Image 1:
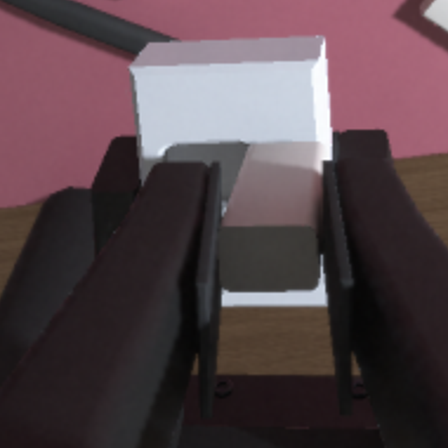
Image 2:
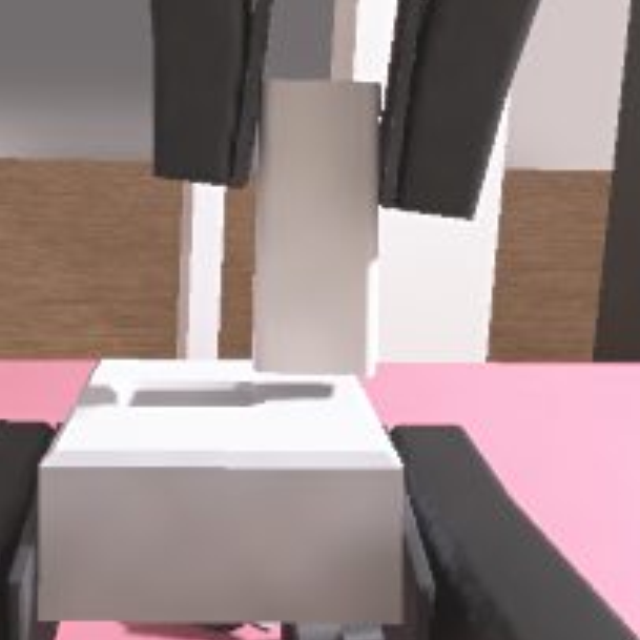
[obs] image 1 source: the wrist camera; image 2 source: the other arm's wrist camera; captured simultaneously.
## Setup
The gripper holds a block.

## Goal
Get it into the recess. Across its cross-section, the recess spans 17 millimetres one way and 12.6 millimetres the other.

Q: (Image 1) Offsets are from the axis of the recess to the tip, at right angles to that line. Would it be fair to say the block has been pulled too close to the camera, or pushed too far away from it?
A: pulled

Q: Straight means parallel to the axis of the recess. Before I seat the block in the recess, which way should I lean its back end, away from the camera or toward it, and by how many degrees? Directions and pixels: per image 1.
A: Away from the camera, by 4 degrees.

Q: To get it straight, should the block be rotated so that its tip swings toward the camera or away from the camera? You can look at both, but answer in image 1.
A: Toward the camera

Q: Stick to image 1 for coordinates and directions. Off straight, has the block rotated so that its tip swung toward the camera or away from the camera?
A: Away from the camera

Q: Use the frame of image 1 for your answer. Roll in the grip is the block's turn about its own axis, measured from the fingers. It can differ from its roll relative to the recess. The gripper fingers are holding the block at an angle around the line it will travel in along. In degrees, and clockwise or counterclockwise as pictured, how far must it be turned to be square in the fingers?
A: 3 degrees, clockwise

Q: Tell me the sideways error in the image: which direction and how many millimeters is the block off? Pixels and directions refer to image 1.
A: Right, 13.0 mm

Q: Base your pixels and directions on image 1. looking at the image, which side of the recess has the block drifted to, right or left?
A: right

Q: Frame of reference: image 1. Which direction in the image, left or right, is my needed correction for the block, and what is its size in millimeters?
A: Left, 13.0 mm
